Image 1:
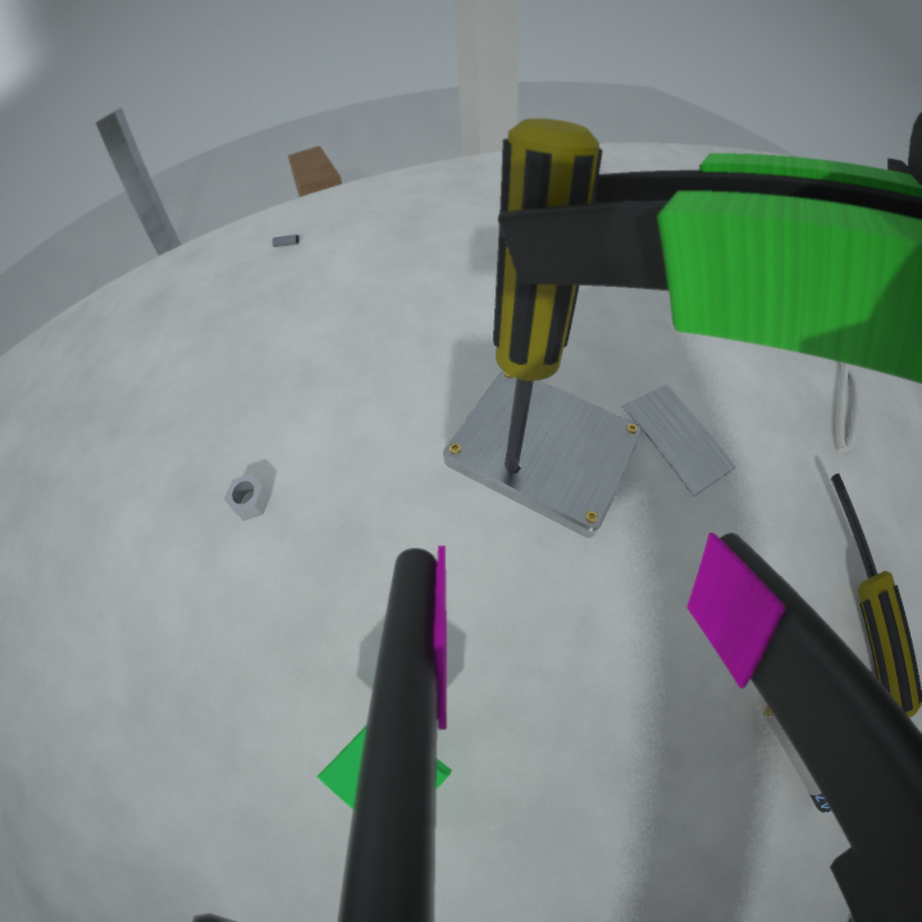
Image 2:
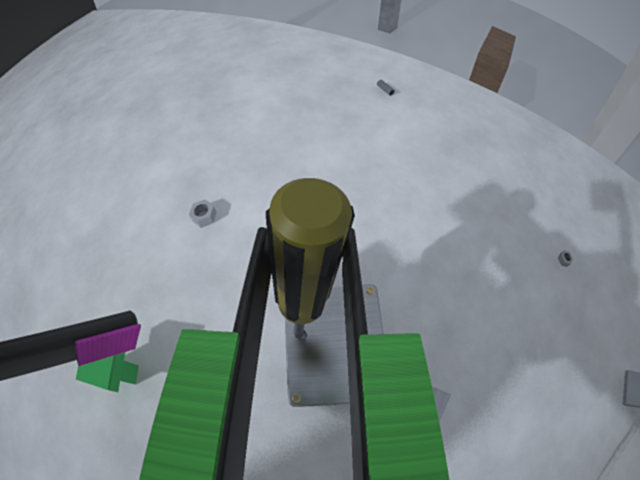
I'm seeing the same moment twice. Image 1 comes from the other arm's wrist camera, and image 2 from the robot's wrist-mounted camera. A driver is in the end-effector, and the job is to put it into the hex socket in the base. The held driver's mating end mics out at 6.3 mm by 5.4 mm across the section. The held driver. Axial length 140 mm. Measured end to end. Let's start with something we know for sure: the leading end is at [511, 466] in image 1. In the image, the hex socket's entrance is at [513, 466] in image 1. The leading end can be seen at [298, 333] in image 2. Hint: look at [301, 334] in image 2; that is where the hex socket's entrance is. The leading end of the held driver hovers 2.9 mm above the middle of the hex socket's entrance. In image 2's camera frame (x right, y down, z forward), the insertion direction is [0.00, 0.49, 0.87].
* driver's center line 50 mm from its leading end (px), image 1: [523, 387]
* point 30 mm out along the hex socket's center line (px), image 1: [517, 428]
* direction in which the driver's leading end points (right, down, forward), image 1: [0.01, 0.58, 0.82]
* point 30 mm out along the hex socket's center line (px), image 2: [299, 323]
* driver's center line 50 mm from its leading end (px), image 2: [300, 310]
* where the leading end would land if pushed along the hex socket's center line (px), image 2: [298, 334]
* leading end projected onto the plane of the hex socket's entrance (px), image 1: [511, 469]
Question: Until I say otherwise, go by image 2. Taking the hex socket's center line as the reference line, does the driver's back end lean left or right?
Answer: right
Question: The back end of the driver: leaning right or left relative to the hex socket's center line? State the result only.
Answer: right
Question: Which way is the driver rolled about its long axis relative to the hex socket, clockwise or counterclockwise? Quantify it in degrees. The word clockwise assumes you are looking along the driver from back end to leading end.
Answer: clockwise, 4°
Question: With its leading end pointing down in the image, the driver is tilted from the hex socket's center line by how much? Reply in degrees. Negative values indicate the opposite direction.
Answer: 0
